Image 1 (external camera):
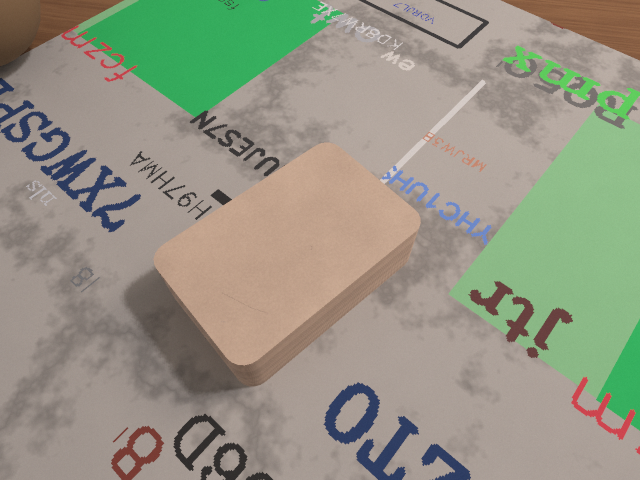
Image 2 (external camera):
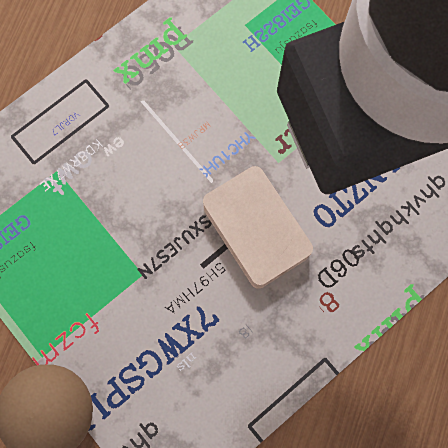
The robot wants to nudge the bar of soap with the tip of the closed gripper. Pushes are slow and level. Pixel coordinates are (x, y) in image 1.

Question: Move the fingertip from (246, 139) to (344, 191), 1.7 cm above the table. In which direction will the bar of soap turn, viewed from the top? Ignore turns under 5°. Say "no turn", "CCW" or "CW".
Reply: CW

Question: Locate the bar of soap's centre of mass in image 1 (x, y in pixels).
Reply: (292, 255)
